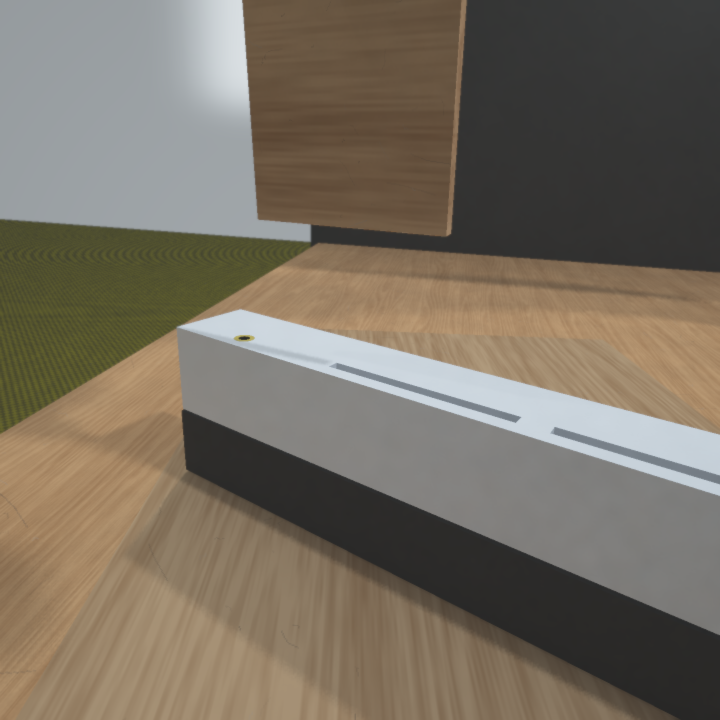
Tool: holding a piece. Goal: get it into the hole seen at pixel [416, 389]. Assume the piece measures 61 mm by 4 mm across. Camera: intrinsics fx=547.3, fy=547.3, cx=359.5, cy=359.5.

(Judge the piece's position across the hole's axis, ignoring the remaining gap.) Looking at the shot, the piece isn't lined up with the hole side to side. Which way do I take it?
Right

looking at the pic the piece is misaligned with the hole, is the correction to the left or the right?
to the right

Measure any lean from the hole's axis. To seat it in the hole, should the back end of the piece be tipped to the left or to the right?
right

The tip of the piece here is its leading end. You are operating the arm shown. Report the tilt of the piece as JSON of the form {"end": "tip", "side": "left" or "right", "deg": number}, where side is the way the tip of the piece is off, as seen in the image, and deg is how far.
{"end": "tip", "side": "right", "deg": 2.3}

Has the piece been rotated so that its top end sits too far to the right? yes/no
no

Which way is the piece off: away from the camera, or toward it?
away

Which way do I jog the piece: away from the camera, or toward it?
toward

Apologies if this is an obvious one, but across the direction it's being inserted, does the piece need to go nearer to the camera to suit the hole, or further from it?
nearer

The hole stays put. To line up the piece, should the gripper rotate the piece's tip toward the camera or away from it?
Rotate the tip 2.6° toward the camera.

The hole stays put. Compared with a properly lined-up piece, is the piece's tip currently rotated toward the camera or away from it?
The tip is rotated 2.6° away from the camera.

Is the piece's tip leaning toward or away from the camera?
It's leaning away from the camera.
